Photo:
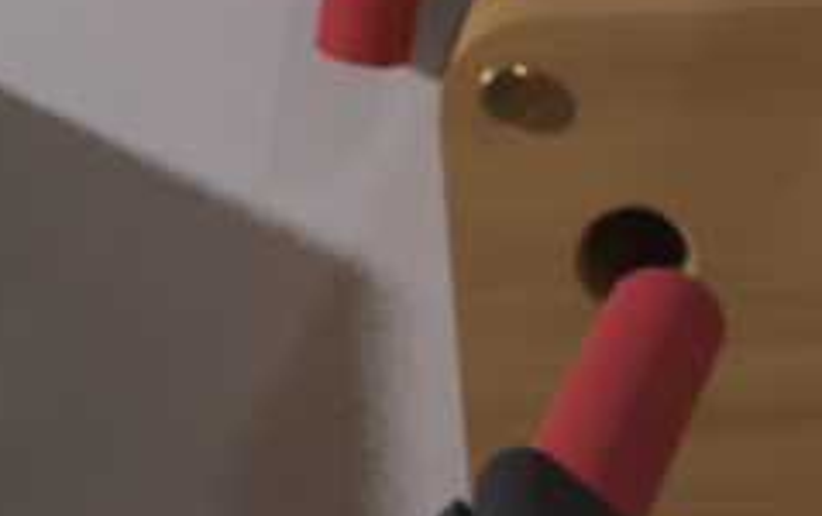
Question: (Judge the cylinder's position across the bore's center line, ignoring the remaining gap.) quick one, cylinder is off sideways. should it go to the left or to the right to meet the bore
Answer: to the left

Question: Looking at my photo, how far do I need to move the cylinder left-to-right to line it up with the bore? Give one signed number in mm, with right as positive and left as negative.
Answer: -2.4 mm

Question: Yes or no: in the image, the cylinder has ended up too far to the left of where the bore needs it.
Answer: No

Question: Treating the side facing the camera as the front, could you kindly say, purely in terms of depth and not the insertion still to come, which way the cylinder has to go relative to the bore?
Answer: Toward the back

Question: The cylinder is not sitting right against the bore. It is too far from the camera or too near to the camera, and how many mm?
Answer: Too near to the camera, by 6.2 mm.

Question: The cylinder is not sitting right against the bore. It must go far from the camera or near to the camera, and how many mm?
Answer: Far from the camera, by 6.2 mm.

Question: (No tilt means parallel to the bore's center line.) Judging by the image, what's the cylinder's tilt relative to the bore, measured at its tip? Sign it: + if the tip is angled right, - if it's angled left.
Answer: 12°

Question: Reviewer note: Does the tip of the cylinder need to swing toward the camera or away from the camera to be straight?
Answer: The tip needs to swing 8° away from the camera.

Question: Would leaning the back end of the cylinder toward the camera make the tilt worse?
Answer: No

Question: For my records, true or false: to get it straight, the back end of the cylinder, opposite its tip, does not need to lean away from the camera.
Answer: True
